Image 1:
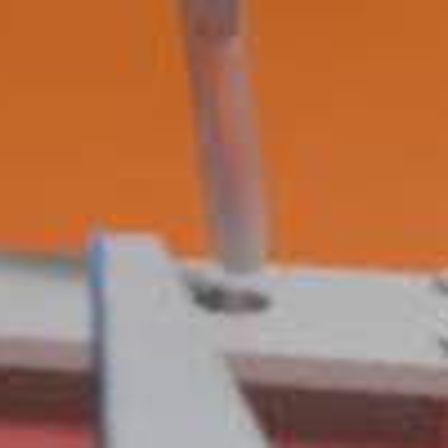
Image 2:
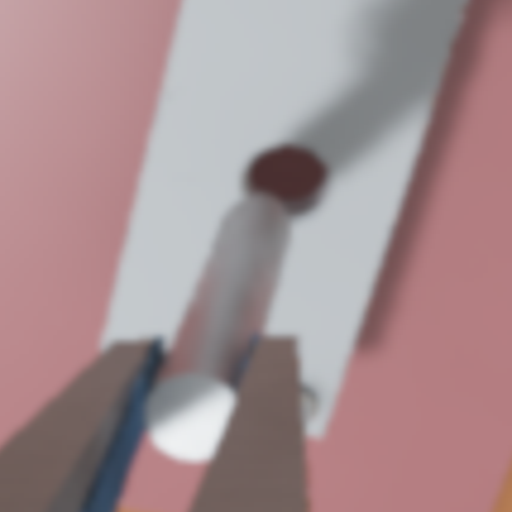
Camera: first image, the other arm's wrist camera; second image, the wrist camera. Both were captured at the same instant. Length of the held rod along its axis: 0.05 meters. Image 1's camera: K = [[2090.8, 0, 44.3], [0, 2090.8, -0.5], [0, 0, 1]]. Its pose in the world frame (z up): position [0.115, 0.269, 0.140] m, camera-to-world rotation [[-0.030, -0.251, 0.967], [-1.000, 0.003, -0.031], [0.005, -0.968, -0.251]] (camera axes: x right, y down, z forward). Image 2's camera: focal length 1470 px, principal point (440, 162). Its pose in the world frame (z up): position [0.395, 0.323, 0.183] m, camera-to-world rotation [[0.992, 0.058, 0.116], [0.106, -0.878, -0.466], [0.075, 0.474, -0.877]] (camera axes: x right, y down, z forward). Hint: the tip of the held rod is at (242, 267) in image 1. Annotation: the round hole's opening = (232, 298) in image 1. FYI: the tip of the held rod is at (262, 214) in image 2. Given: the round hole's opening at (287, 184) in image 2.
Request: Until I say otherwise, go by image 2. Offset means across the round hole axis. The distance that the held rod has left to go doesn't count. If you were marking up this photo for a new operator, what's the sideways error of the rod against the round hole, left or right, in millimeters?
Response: Left, 2.9 mm

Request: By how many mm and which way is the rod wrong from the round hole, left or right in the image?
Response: 2.9 mm left

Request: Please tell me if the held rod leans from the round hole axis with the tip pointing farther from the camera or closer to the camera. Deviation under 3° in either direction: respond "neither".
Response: farther
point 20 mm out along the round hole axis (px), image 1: (235, 168)
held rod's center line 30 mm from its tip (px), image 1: (219, 76)
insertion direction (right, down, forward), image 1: [0.00, 0.97, 0.25]
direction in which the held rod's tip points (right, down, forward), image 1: [0.14, 0.93, 0.35]
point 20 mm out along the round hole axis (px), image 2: (284, 270)
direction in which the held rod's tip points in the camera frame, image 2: [0.01, -0.33, 0.94]
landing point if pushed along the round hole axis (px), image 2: (263, 190)
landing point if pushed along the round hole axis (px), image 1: (241, 306)
